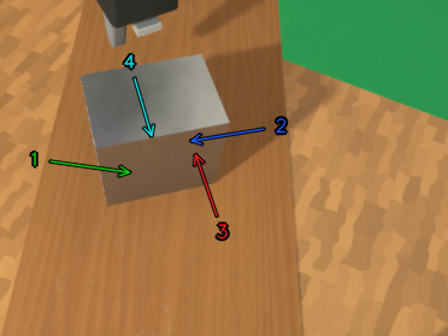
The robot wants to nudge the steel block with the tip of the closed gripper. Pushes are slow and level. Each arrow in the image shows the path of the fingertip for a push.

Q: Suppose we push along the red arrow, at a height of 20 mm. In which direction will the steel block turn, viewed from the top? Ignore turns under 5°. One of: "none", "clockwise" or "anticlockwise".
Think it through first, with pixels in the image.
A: The push goes from (216, 216) to (195, 154).
In the image, it goes mostly up.
The center of mass is at (152, 133). Projected to the push's height, it's at (152, 147).
The push's line passes right of the center of mass.
Pushing up, right of the center of mass, turns it counterclockwise.
Answer: anticlockwise
